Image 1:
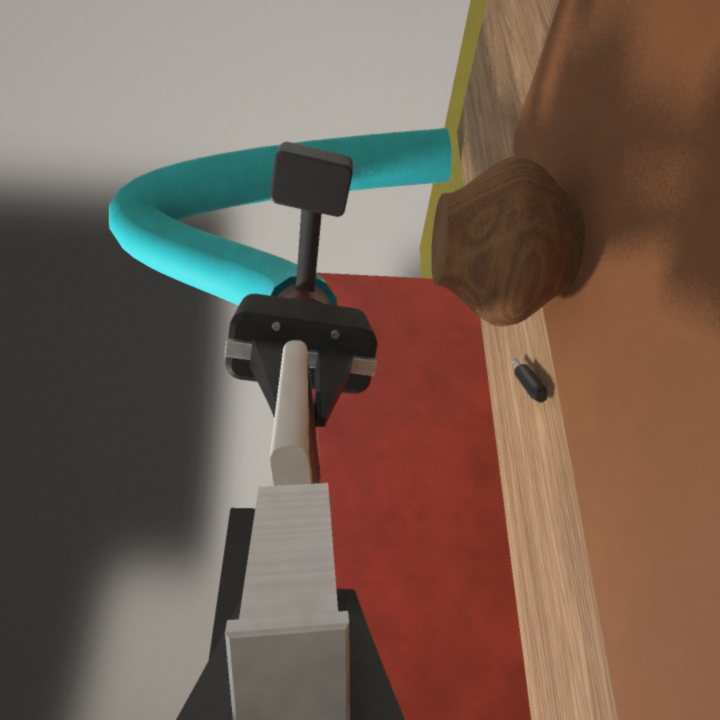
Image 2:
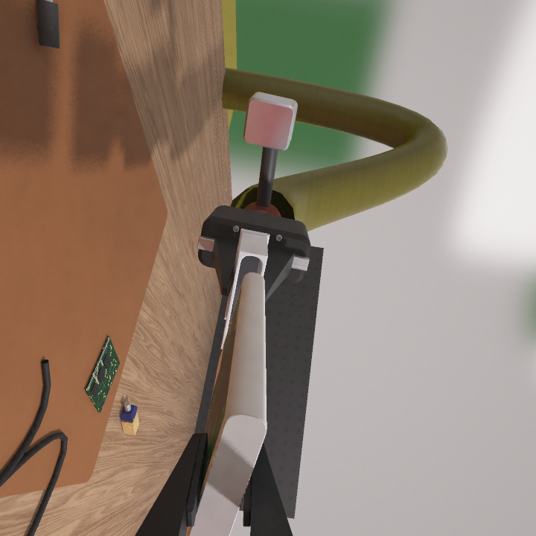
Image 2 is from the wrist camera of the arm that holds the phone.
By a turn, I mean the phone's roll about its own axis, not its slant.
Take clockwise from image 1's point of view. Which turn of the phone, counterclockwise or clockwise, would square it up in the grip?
clockwise

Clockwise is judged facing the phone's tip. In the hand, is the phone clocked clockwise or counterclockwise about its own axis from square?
counterclockwise

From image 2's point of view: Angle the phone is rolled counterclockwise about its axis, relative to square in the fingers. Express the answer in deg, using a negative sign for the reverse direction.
-15

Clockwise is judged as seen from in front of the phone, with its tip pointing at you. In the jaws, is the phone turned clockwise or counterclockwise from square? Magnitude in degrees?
counterclockwise, 15°

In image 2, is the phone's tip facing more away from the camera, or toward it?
away
